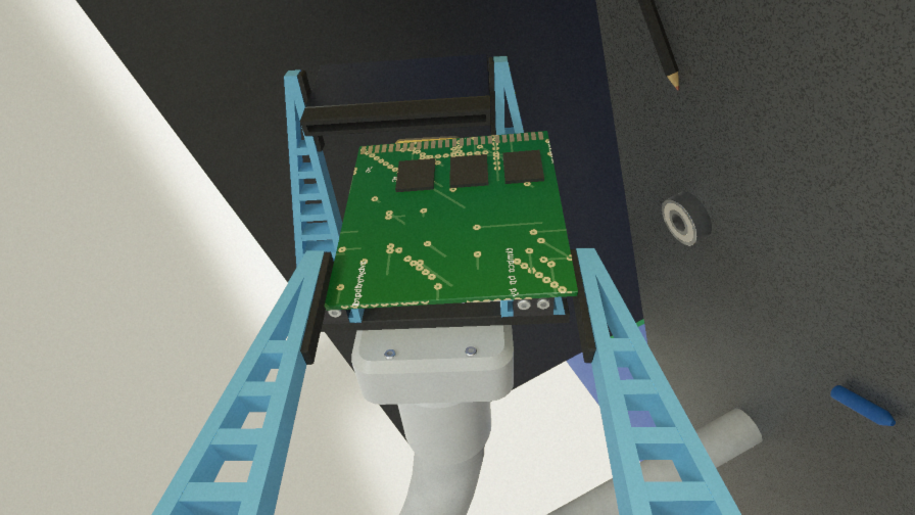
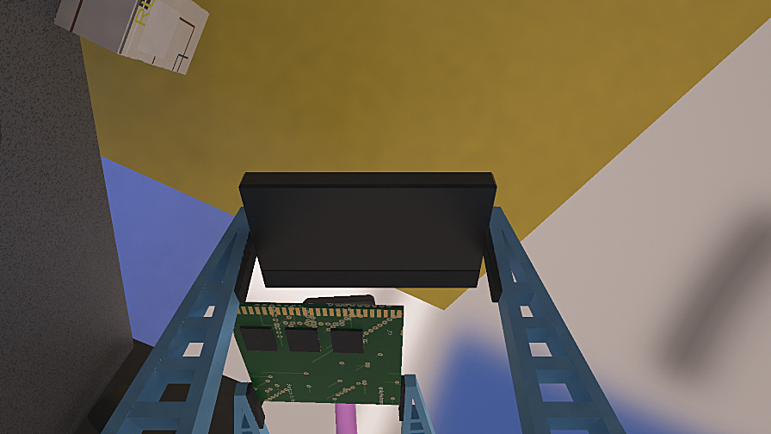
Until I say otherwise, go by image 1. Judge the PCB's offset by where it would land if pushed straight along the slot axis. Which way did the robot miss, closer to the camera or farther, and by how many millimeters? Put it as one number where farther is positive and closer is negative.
-3.8 mm

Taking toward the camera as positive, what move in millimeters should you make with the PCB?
-3.8 mm

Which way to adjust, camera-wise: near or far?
Far.

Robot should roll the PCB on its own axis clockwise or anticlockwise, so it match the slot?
clockwise

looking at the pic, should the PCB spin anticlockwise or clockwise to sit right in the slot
clockwise

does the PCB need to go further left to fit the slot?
yes

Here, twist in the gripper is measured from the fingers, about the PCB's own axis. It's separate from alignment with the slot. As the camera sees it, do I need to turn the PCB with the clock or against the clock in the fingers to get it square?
with

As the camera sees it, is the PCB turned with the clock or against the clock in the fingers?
against

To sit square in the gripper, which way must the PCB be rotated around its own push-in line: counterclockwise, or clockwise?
It must be rotated clockwise, by 5 degrees.
